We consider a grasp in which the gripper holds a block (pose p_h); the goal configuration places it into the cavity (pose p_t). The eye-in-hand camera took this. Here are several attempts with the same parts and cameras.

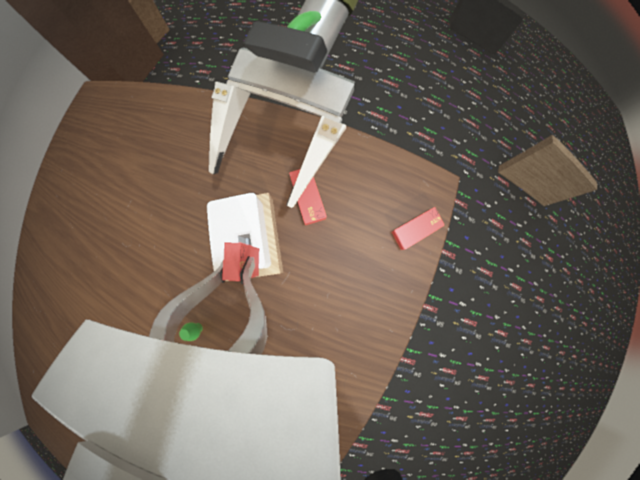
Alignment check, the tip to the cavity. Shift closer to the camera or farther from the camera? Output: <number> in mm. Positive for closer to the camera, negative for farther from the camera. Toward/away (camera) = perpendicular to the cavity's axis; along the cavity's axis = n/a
-10.6
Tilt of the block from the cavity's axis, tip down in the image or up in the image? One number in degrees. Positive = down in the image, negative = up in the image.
-0.6
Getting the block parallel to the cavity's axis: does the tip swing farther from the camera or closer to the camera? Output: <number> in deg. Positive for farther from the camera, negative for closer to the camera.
-1.0
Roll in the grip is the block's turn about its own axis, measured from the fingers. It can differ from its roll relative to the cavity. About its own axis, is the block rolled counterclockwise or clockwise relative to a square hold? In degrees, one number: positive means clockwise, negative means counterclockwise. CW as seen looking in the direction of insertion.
+0.6
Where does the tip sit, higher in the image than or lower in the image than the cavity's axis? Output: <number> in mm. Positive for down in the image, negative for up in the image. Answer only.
+11.8
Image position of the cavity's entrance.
(244, 247)
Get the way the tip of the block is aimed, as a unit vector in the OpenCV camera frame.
[-0.02, 0.09, 1.00]

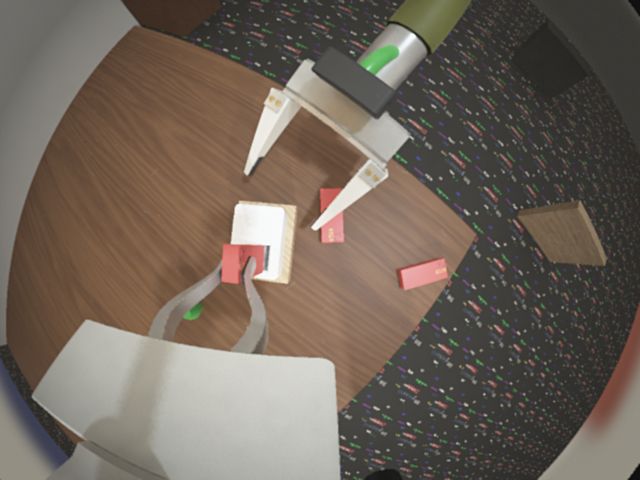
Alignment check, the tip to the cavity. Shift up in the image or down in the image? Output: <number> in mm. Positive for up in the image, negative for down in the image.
-0.2
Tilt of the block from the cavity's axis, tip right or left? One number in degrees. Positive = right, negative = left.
+3.7
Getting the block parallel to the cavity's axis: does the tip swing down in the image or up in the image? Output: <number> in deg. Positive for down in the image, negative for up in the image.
-0.5
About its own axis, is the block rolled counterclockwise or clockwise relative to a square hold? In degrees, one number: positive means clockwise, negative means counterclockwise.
+2.9
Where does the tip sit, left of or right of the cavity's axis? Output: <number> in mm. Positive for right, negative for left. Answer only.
-0.2
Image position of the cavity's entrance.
(262, 257)
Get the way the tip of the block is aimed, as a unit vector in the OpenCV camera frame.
[0.07, 0.02, 1.00]

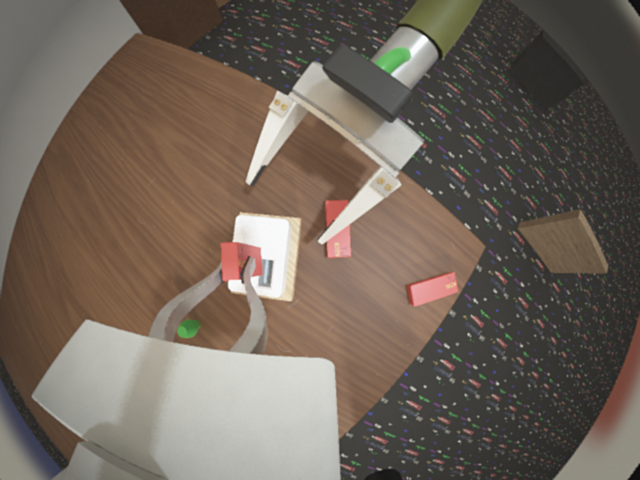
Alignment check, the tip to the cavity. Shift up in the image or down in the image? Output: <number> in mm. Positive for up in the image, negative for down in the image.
-11.0
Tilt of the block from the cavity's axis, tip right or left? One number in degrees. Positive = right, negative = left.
+2.7
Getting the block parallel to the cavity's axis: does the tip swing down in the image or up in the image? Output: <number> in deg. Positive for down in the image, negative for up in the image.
-0.3
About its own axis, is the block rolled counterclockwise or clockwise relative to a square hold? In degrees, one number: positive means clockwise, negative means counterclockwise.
-4.6
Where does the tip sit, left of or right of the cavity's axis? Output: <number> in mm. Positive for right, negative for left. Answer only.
-8.7
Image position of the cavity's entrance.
(265, 273)
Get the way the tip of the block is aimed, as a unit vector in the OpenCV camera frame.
[0.04, 0.09, 1.00]

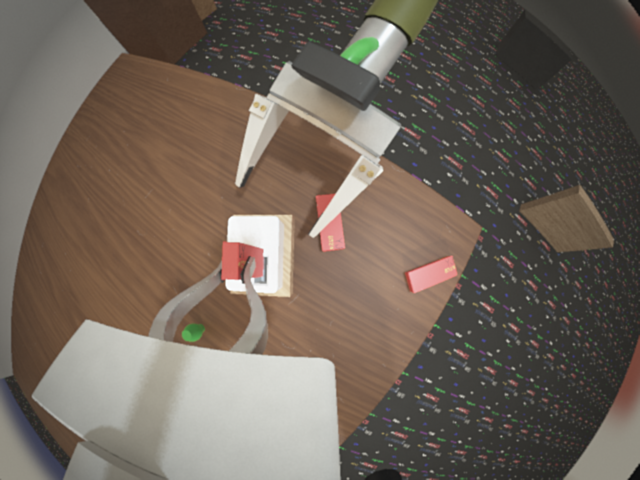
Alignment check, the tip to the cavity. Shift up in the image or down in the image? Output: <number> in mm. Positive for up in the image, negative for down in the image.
-7.6
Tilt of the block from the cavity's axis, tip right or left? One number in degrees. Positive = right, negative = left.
+2.0
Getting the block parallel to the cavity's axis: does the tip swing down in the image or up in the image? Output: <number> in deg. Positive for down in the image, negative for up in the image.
-0.7
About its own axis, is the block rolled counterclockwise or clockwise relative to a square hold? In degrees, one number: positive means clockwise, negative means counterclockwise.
0.0
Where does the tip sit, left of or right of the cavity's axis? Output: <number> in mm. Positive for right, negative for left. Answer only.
-1.1
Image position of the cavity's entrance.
(260, 270)
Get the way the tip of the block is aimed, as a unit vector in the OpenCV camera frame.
[0.06, 0.10, 0.99]

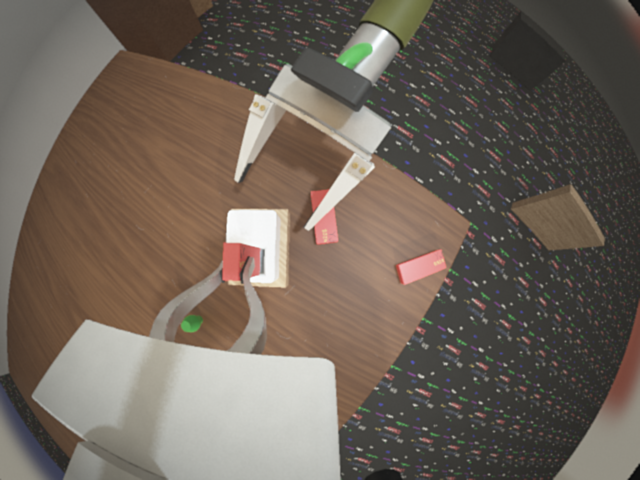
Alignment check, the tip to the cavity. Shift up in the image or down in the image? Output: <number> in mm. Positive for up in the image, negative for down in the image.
0.0
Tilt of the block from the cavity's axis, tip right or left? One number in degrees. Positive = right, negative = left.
0.0
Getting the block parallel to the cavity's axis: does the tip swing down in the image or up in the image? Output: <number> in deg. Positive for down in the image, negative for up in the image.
0.0
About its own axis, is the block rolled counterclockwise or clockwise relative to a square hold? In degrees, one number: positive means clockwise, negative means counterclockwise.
0.0
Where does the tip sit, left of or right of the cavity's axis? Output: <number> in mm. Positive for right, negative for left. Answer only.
0.0
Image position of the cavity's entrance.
(258, 261)
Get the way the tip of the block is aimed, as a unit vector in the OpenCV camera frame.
[0.00, 0.08, 1.00]

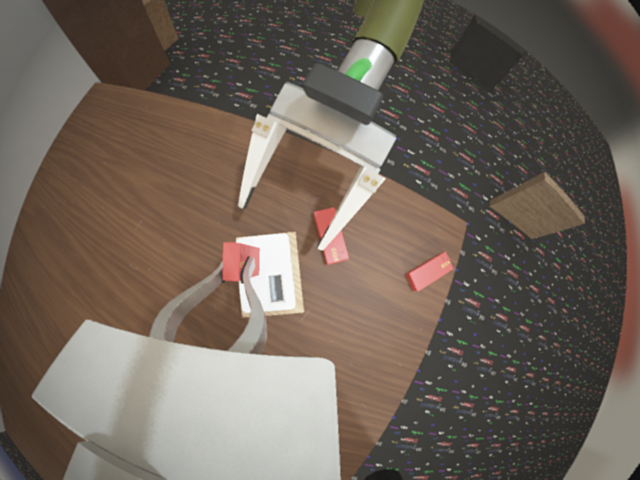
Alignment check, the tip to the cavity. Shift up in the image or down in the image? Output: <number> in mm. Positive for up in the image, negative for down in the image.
-25.1
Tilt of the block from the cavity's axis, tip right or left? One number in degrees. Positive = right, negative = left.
+3.8
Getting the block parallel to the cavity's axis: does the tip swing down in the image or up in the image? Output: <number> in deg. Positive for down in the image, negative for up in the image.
+6.2
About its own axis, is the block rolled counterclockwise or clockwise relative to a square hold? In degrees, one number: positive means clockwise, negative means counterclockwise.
0.0
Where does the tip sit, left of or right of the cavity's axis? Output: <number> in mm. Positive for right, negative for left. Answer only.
-20.7
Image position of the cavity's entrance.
(275, 288)
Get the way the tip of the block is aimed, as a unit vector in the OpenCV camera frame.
[0.00, 0.08, 1.00]

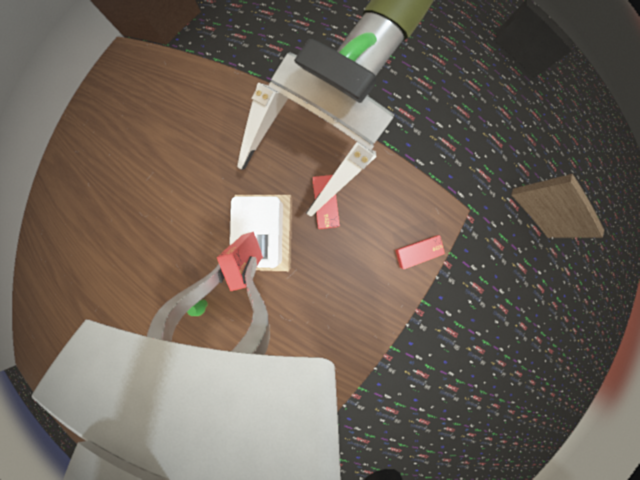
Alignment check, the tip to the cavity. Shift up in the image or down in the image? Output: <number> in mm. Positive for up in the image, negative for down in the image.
-1.9
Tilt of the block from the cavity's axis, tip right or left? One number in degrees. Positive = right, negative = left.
-0.1
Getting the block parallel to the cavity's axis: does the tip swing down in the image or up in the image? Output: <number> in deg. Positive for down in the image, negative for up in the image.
+15.0
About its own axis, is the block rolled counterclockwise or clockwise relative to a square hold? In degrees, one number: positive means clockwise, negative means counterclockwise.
-17.2
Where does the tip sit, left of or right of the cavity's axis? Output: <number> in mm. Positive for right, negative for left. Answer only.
-3.1
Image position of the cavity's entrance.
(261, 246)
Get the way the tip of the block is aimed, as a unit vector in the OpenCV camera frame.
[-0.01, -0.26, 0.97]

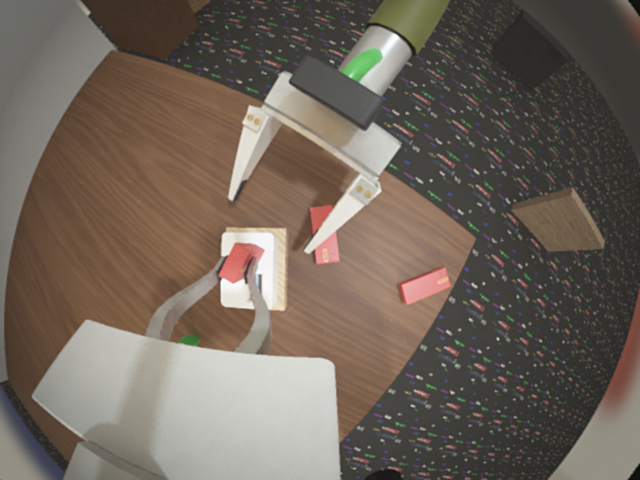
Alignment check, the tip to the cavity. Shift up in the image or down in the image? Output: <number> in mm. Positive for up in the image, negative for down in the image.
-27.7
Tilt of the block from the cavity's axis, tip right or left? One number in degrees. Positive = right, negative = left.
-1.1
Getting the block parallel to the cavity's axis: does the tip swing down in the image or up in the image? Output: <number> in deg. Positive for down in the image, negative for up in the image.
+2.2
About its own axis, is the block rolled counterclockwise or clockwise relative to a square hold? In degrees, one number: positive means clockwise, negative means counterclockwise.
+26.9
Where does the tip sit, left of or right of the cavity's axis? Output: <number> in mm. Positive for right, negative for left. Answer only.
-0.1
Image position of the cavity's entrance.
(255, 287)
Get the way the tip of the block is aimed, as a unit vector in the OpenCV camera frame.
[-0.03, 0.02, 1.00]
